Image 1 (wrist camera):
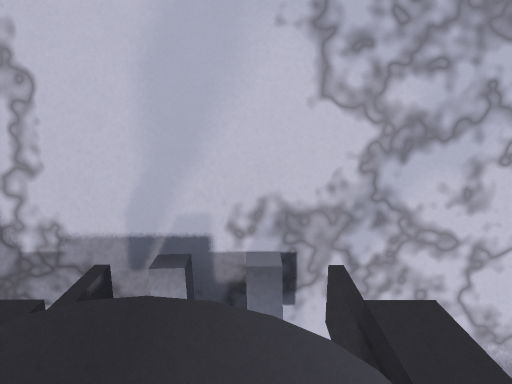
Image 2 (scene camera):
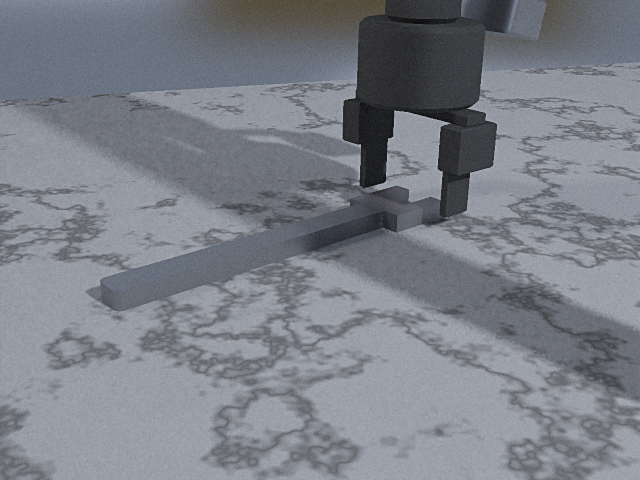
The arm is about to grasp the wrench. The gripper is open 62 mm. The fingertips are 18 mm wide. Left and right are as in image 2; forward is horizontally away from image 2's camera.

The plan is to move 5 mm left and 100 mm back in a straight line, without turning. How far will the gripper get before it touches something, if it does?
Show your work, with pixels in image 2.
Path of the gripper's tip: (410, 199) to (421, 266)
Height above the table: 8 mm to 8 mm
After 16 mm, a finger hits the wrench at (385, 188).
Answer: About 16 mm
